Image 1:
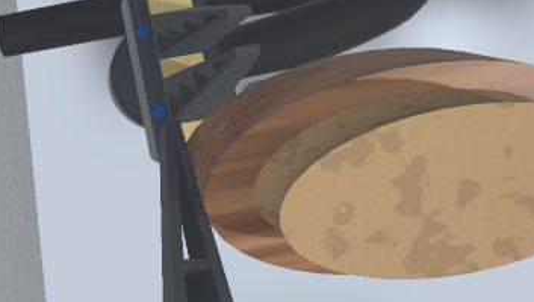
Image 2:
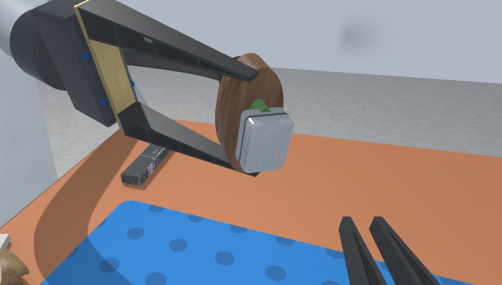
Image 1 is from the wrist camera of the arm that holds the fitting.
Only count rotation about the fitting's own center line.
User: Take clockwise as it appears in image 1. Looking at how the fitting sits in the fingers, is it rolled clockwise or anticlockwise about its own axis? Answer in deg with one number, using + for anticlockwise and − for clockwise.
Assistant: +12

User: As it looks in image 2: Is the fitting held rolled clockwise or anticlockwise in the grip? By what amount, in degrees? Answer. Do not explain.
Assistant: clockwise, 12 degrees

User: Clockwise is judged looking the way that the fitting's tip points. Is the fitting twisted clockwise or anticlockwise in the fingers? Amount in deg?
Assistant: anticlockwise, 12 degrees

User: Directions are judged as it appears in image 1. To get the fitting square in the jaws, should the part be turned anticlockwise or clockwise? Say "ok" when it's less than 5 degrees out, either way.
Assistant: clockwise
